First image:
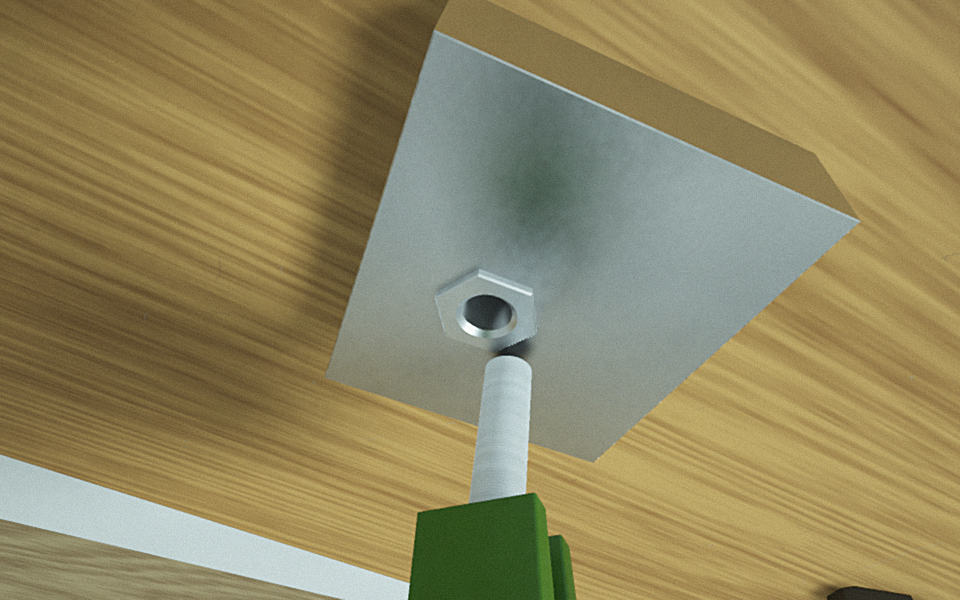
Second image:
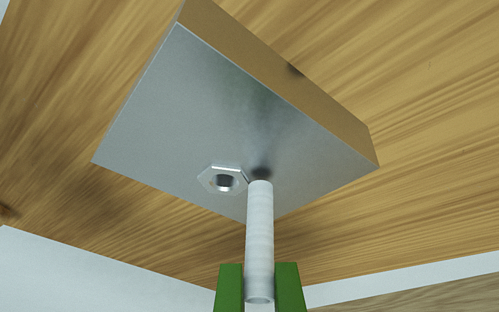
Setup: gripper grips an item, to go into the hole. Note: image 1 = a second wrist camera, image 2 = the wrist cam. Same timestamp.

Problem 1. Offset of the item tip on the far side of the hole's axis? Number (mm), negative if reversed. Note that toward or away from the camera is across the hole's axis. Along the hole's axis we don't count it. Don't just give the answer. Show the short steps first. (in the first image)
The first image: tip at [508, 371], hole at [486, 317]
The second image: tip at [260, 187], hole at [223, 182]
Let g be the gap along the axis, d the offset away from the first image's camera, and s the offset to the right in the first image
s ≈ 6.5 mm
In the first image it looks 12.3 mm out along the axis: 0.71 g + 0.7 d - 0.03 s = 12.3
In the second image it looks 16.9 mm across the axis (right is positive): 0.98 d + 0.22 s = 16.9
Solving: g = 2.0 mm, d = 15.8 mm
So: 15.8
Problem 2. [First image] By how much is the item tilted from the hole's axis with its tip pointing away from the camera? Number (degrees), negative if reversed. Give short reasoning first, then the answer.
If it were straight, the item would be seen about 51° from end-on
It's seen about 51° from end-on
Its tail end leans 51 - 51 = 0°
So: 0
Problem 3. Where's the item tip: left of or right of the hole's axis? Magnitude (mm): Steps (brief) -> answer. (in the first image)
Tip at [508, 371], hole at [486, 317]
Gap along the axis ≈ 1.9 mm
Pushed straight in, it lands at [509, 365]
Its miss has a component of 27.5 px right
Scale that way ≈ 4.21 px/mm
Offset = 27.5 / 4.21 = 6.5 mm
So: Right, 6.5 mm
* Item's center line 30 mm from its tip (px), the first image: [498, 485]
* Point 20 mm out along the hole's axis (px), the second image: [219, 222]
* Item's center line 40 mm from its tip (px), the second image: [259, 277]
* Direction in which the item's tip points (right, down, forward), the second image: [0.04, -0.77, 0.63]
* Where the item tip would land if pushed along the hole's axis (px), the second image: [260, 183]
